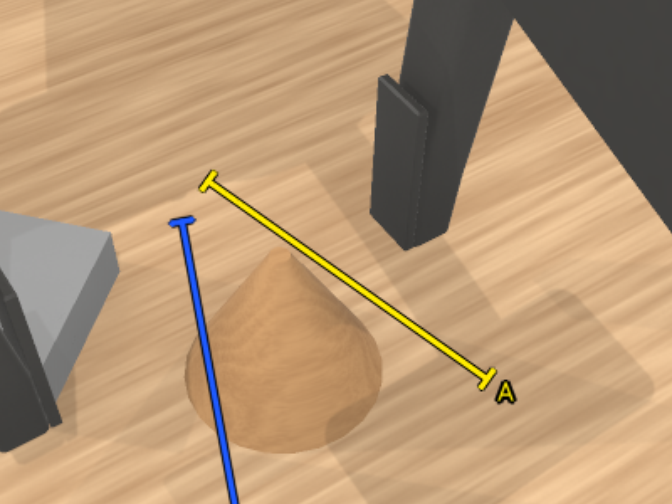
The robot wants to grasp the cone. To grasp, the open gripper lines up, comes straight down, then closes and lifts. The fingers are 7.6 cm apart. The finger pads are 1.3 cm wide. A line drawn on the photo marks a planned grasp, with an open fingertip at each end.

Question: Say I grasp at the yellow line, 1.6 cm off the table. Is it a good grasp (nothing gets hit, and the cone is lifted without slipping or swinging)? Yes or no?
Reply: No
